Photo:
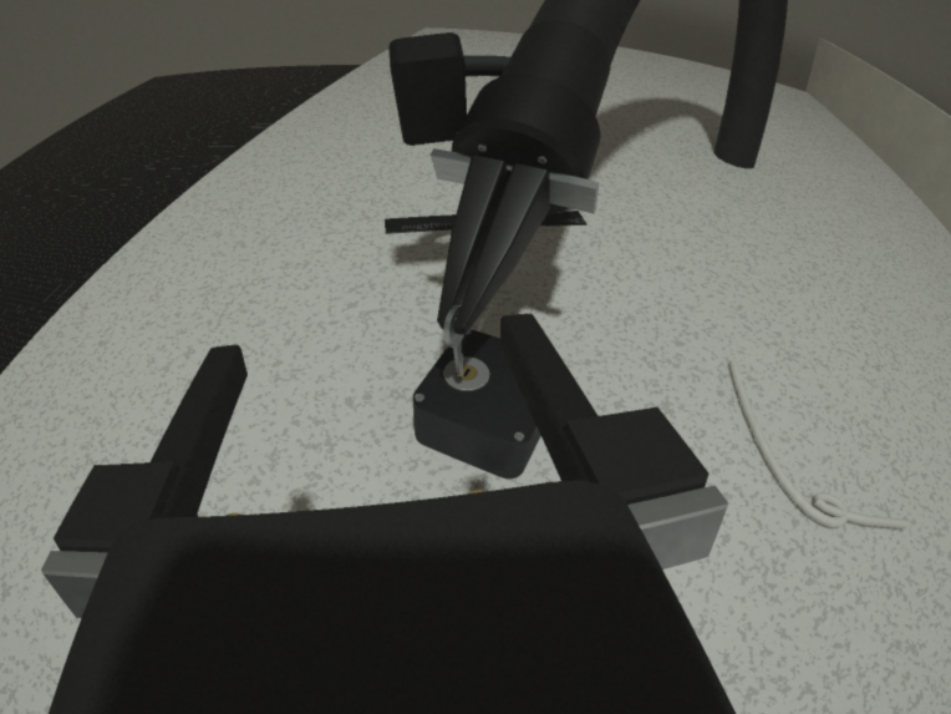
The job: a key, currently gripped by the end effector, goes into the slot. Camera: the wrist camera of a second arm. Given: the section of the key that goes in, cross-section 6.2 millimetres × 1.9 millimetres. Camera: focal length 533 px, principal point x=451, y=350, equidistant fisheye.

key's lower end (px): x=461, y=375
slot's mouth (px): x=466, y=372
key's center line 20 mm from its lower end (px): x=457, y=346
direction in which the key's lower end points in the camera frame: [0.10, 0.78, 0.62]
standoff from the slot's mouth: 6.4 mm
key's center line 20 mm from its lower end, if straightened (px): x=462, y=348
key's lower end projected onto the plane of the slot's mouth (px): x=460, y=383
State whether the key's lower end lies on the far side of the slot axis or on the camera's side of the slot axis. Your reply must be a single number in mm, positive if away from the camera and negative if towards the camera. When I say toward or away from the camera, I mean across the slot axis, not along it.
-8.4
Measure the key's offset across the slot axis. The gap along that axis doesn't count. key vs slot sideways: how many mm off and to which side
2.9 mm, left
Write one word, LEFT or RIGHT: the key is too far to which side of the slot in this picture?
LEFT
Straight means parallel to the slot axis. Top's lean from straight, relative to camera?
5° away from the camera.
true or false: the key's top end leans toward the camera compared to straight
false
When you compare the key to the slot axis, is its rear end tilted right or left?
left
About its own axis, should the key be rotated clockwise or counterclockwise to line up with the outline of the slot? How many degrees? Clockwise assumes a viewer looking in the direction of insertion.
Unclear from this view: somewhere between 34 degrees clockwise and 2 degrees counterclockwise. A closer look or another angle would help.
